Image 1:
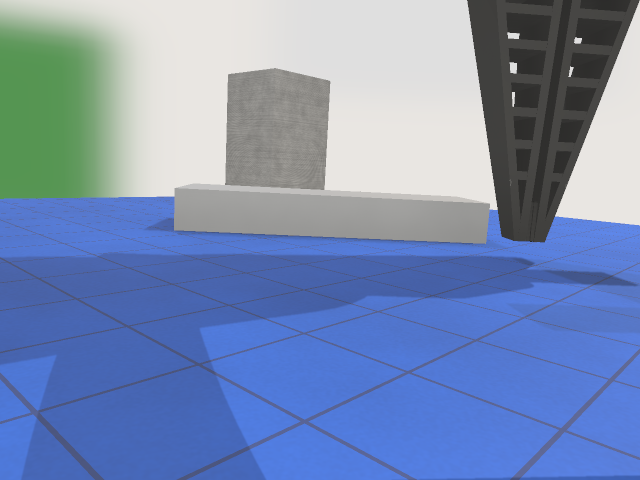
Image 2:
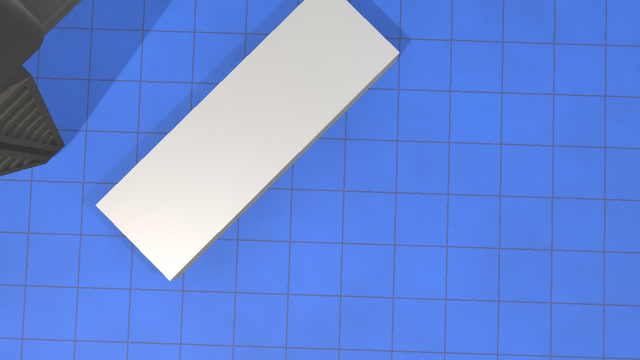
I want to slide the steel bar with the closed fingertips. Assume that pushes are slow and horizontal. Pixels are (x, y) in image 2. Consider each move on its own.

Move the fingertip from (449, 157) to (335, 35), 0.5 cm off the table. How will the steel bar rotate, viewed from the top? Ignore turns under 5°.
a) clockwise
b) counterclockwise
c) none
b

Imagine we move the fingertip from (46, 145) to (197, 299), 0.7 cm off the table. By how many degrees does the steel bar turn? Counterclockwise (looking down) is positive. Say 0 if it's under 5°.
36

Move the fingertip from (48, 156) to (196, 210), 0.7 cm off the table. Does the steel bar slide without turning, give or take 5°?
No.

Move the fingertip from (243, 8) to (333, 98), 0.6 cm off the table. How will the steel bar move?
It slides, and turns clockwise by about 30° (seen from above).

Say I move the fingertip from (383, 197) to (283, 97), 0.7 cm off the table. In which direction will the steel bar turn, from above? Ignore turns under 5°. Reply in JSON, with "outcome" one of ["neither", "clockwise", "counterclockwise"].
{"outcome": "counterclockwise"}

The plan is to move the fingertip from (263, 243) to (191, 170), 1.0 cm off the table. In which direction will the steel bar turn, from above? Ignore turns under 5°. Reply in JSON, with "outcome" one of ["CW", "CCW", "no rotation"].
{"outcome": "CW"}

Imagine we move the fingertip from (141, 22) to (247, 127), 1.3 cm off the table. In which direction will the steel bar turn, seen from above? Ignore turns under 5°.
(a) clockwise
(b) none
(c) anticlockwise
b

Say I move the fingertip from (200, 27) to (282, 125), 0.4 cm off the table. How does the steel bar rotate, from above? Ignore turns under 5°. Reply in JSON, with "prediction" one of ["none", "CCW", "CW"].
{"prediction": "CW"}

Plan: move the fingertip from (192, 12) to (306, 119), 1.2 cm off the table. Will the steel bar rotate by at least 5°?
Yes.

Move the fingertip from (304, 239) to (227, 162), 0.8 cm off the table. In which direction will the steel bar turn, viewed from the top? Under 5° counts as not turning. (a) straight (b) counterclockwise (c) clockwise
c

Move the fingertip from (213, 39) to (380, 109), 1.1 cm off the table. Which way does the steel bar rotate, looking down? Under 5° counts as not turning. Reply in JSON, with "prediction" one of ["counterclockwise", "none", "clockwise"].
{"prediction": "clockwise"}
